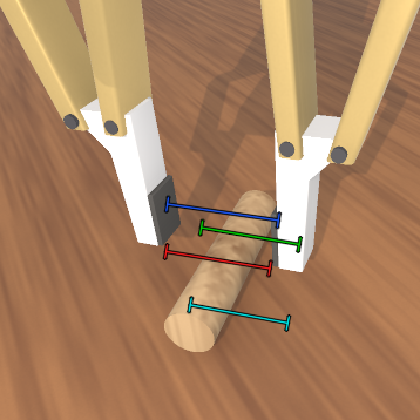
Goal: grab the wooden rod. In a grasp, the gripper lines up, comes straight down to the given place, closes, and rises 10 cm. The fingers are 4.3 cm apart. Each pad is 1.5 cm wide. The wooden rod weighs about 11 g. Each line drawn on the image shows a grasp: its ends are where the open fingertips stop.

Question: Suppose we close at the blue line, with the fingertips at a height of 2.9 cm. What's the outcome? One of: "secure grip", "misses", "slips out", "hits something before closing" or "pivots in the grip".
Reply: misses
